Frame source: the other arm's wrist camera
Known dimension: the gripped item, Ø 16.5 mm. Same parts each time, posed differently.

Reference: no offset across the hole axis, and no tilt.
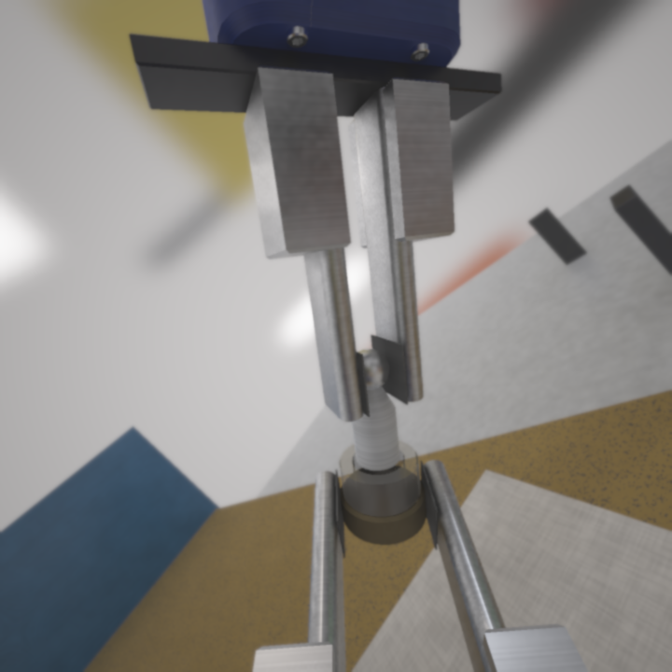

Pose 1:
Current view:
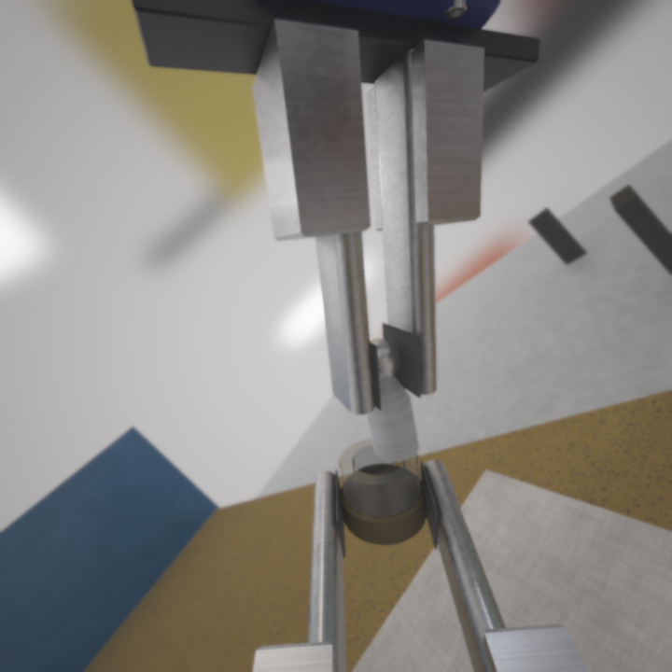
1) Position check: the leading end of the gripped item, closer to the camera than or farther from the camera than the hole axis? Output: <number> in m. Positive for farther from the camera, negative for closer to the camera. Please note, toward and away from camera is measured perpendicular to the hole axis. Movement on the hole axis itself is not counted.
-0.001
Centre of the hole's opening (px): (378, 458)
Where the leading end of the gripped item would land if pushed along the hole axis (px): (397, 459)
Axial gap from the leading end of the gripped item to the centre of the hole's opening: 0.004 m

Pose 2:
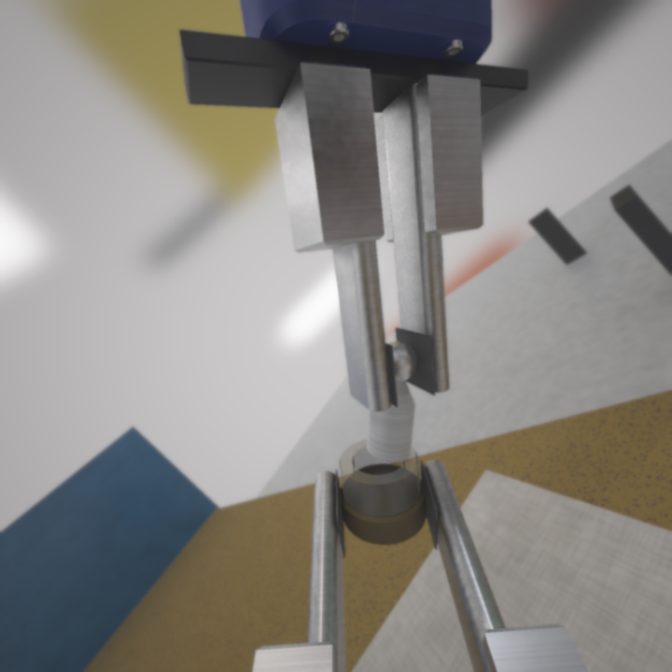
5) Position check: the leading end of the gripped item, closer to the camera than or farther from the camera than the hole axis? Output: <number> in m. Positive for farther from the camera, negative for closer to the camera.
0.002
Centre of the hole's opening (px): (378, 458)
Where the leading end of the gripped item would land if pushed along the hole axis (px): (388, 454)
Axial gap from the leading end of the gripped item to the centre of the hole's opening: 0.002 m

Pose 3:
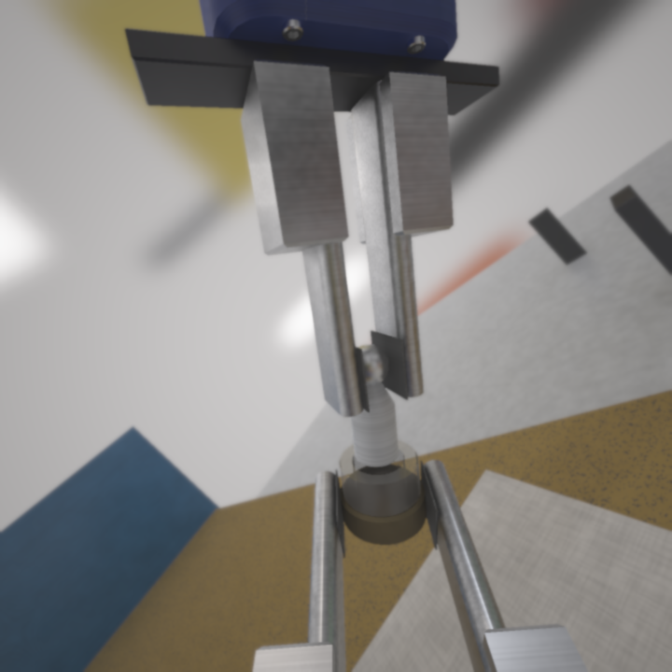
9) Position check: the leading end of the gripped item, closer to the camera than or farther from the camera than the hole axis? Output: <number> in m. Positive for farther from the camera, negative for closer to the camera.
0.000
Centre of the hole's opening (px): (378, 458)
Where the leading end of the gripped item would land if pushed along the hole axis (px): (377, 458)
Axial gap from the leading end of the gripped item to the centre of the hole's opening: 0.002 m

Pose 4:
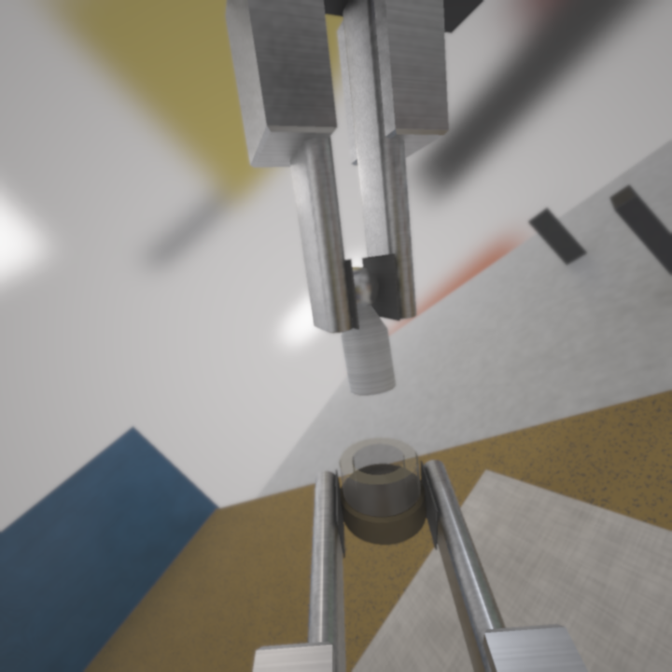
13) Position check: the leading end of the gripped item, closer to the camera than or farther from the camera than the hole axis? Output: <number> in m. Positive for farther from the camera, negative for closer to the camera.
-0.002
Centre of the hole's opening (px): (378, 458)
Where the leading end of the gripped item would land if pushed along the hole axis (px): (380, 461)
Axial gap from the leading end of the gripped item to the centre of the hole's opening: 0.029 m

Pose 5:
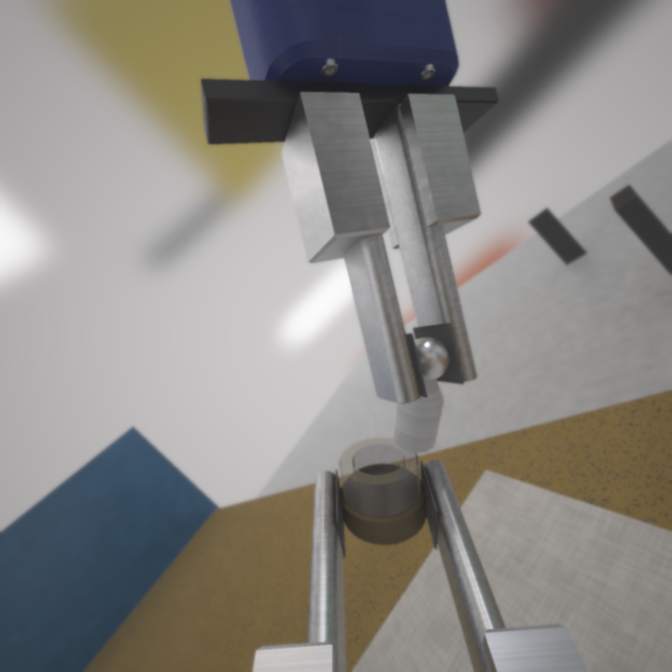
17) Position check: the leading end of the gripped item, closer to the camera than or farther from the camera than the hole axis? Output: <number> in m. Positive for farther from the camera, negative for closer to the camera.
0.007
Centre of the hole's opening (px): (378, 458)
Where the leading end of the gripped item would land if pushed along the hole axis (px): (414, 445)
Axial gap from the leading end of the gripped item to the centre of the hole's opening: 0.003 m

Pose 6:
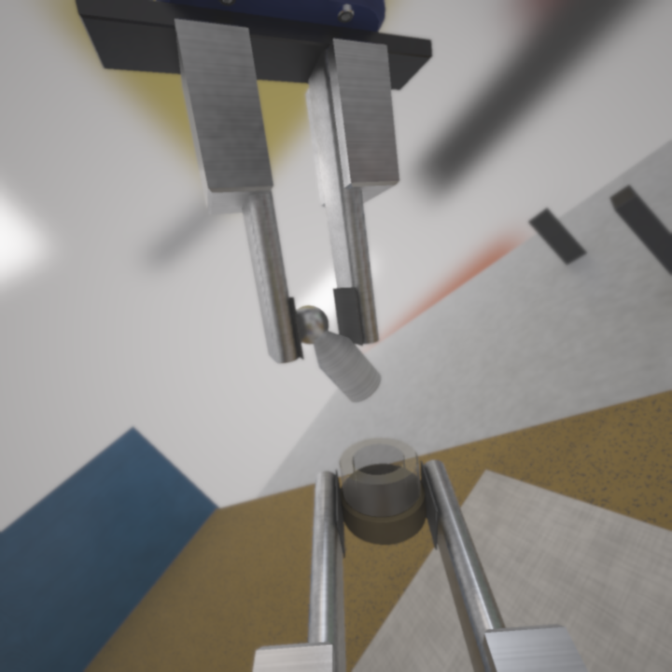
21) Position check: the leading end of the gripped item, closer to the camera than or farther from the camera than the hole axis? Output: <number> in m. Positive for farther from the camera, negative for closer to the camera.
0.015
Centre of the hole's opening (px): (378, 458)
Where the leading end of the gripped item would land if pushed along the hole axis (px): (371, 437)
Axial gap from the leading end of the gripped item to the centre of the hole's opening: 0.023 m

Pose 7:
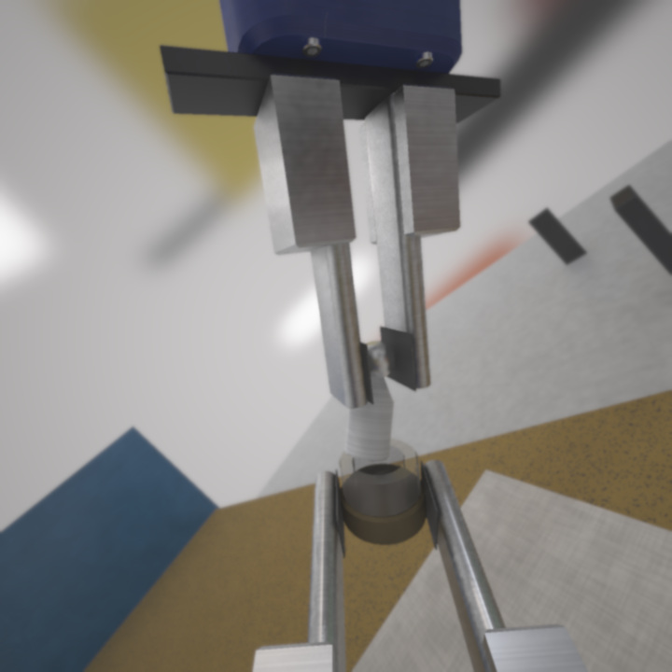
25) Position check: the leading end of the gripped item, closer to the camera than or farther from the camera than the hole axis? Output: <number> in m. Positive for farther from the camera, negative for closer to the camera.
-0.001
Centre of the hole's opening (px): (378, 458)
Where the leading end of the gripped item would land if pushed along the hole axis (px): (367, 461)
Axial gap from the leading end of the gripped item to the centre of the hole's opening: 0.003 m
